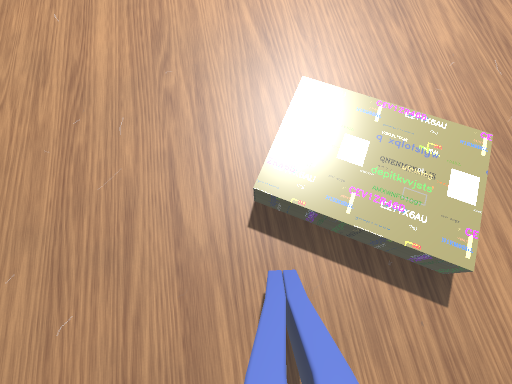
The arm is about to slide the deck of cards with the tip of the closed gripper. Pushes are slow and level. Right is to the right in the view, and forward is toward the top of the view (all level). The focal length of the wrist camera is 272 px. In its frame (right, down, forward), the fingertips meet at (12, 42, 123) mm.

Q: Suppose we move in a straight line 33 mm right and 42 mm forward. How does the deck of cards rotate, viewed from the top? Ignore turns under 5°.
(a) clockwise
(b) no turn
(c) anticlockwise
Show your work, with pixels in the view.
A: The push goes from (282, 285) to (345, 196).
In the view, it goes mostly up.
The center of mass is at (368, 168).
The push's line passes through the center of mass.
Pushing up, through the center of mass, slides it with almost no turn.
Answer: b

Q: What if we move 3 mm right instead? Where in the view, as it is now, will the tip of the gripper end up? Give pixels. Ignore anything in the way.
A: (289, 285)

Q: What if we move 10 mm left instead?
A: (260, 285)

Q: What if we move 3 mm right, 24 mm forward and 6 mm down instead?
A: (286, 235)
